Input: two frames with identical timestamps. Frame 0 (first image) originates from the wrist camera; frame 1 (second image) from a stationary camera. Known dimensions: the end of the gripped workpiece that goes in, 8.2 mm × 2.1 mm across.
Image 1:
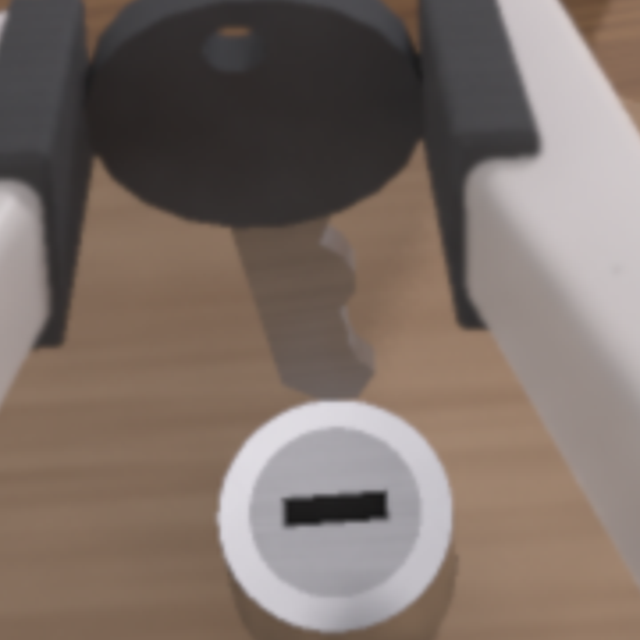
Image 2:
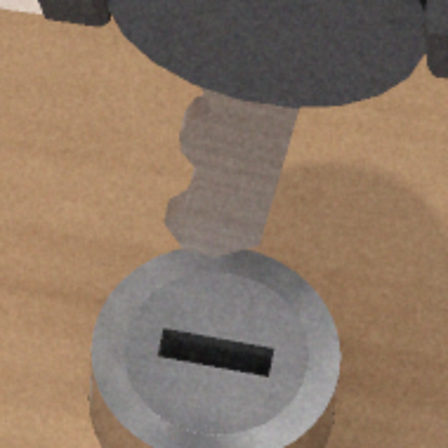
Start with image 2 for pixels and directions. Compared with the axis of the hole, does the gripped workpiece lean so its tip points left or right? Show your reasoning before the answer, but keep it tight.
Tip at x=201, y=241
30 mm back along its center line: x=262, y=20
If it were straight, that would be at x=218, y=20
The difference has a component of 44.4 px right
At about 14.58 px/mm, that's 44.4 / 14.58 = 3.0 mm
Its rear end leans asin(3.0 / 30) = 6° that way, so its tip points left
Answer: Left
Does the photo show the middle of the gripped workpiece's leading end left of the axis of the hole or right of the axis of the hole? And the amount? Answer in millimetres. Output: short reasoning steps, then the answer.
Tip at x=201, y=241, hole at x=215, y=352
Gap along the axis ≈ 16.2 mm
Pushed straight in, it lands at x=194, y=348
Its miss has a component of 22.1 px left
Scale that way ≈ 13.06 px/mm
Offset = 22.1 / 13.06 = 1.7 mm
Answer: 1.7 mm left
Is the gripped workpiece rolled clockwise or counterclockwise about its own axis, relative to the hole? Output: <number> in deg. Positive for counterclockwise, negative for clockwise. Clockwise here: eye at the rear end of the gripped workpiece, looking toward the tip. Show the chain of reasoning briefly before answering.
Across its tip, its midline runs from x=185, y=237 to x=218, y=245
Matched to the hole, that would run from x=185, y=237 to x=218, y=245
So it's rolled about 0°
Answer: 0
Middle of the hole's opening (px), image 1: x=335, y=509
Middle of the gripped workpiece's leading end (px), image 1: x=341, y=387
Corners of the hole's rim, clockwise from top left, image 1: x=281, y=497, x=386, y=489, x=389, y=520, x=282, y=528
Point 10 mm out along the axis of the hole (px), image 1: x=325, y=437
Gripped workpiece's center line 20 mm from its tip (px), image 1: x=292, y=225
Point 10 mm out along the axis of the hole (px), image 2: x=221, y=287
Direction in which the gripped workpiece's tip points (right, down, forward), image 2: [-0.12, 0.55, 0.83]
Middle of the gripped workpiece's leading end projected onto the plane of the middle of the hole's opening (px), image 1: x=355, y=507
